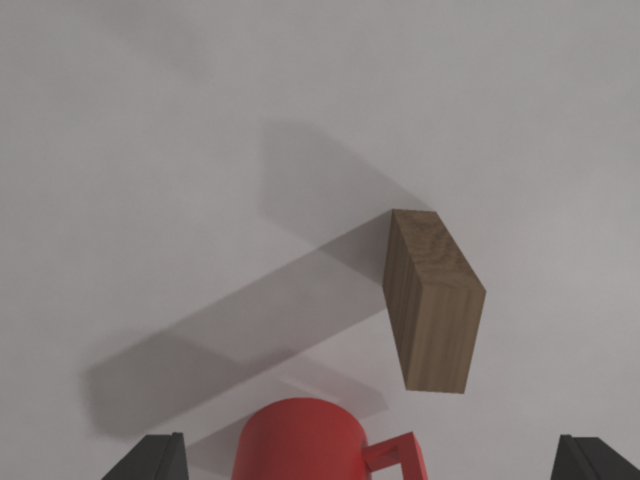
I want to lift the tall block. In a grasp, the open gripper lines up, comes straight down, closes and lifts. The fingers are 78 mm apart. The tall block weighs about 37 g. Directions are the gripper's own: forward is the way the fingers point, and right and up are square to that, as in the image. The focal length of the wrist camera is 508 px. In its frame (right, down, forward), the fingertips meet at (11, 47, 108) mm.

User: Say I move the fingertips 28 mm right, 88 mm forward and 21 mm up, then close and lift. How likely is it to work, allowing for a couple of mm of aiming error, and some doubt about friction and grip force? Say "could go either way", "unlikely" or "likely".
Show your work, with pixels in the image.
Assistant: Open fingertips: (321, 222) and (540, 222)
Their height above the table: 48 mm
Way in: clear.
Between the pads: nothing. They close 4 mm to the side of it.
Answer: unlikely

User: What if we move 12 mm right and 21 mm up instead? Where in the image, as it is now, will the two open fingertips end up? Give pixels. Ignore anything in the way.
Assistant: (236, 376) and (632, 377)

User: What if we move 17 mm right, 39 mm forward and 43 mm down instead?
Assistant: (283, 466) and (530, 467)
